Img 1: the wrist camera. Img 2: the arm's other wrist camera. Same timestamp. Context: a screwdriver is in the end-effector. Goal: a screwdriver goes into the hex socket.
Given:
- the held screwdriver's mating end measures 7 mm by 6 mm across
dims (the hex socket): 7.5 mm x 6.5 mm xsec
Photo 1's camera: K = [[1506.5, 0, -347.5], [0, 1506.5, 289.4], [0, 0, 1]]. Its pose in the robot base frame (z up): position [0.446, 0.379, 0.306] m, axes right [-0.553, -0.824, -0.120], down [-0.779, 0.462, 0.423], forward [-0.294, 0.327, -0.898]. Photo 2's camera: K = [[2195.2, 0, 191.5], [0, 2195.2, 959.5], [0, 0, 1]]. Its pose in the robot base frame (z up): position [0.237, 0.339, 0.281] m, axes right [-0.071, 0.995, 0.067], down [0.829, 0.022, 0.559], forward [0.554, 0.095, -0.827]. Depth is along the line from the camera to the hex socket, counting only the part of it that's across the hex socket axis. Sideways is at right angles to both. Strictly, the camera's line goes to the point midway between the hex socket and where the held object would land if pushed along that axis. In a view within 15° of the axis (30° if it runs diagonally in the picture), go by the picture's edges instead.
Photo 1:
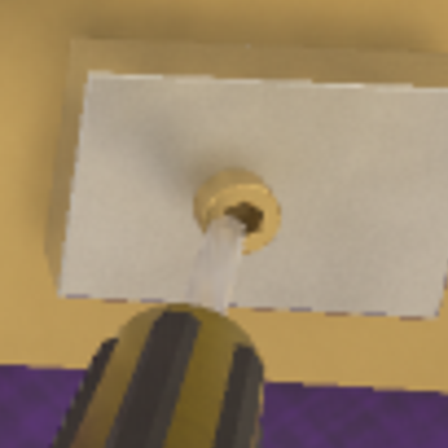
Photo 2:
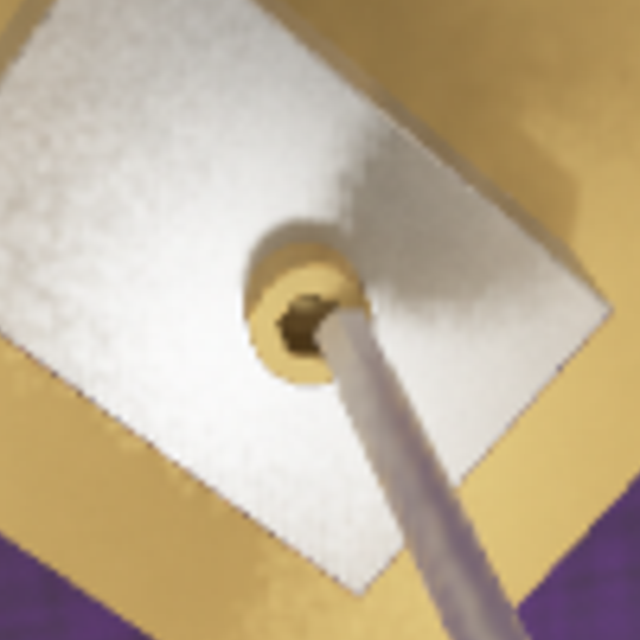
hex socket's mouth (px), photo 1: [242, 221]
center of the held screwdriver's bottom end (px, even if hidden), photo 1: [226, 232]
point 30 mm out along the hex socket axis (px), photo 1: [283, 289]
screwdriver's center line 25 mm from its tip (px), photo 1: [215, 269]
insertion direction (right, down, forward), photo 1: [0.12, -0.42, 0.90]
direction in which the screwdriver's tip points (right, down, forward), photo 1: [0.41, -0.29, 0.87]
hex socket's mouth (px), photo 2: [311, 327]
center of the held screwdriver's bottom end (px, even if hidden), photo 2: [342, 331]
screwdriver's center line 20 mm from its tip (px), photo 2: [393, 438]
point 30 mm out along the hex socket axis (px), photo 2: [344, 422]
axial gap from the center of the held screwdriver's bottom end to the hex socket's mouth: 1.1 mm
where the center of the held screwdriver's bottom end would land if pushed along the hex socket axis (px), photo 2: [341, 328]
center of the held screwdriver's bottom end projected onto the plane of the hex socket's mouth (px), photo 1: [225, 229]

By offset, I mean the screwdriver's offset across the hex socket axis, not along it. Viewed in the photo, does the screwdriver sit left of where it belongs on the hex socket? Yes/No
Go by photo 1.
Yes

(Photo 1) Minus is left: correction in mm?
3.3 mm

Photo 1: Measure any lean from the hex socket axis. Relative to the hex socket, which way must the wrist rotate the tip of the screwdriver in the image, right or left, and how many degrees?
Left, 10 degrees

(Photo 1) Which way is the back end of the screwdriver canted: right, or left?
It's canted left.

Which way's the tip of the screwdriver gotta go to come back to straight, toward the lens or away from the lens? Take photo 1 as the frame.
Toward
